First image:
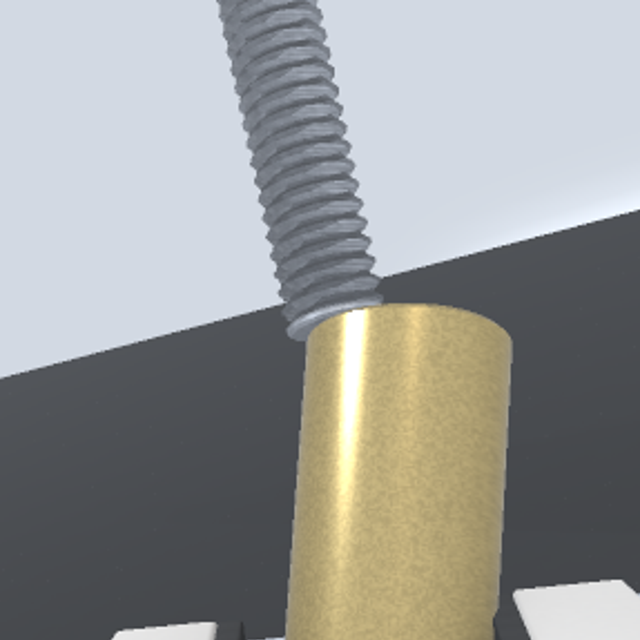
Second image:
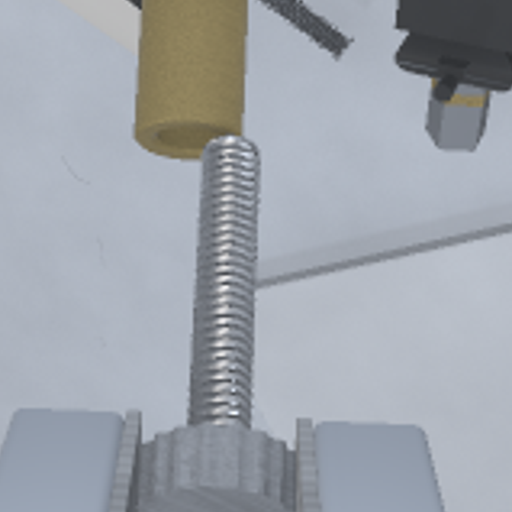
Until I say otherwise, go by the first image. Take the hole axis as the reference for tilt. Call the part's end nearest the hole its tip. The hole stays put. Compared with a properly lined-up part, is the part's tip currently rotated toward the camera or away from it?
The tip is rotated 8° away from the camera.
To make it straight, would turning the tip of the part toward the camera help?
Yes
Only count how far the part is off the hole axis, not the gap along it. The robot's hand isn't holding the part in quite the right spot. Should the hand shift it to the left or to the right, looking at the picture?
It should shift it to the right.
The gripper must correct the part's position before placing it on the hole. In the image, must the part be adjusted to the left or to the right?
To the right
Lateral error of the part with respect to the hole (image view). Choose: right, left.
Left
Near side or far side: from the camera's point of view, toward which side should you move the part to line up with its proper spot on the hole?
Near side
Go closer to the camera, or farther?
Closer.
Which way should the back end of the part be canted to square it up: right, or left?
It should be canted right.
